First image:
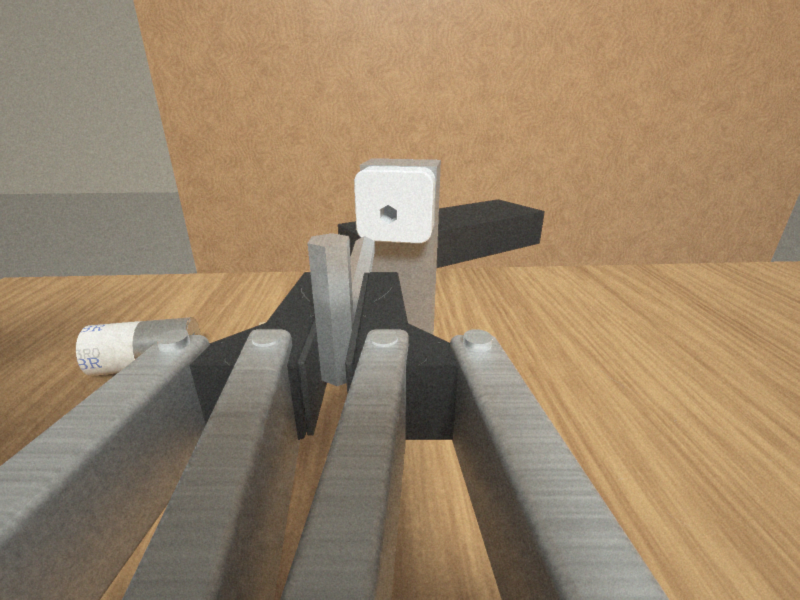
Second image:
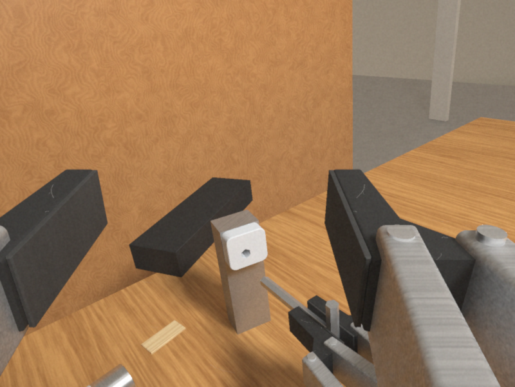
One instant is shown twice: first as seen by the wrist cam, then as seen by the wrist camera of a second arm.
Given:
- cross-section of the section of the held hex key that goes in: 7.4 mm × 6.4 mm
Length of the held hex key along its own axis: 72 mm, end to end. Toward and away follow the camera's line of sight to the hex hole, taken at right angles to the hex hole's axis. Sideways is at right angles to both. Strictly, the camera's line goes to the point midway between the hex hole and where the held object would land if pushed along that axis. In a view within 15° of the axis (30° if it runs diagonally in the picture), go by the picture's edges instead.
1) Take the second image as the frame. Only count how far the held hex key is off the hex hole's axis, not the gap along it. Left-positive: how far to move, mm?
-2 mm
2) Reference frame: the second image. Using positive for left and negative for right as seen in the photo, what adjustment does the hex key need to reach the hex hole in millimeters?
-2 mm
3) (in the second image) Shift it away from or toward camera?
Toward
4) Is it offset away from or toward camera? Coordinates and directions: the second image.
Away
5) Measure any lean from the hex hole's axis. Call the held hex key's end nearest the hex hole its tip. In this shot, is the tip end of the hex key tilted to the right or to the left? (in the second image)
It's tilted to the left.
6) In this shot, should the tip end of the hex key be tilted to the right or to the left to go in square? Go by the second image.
It should be tilted to the right.
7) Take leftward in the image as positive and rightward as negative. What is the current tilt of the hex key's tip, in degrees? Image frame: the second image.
8°
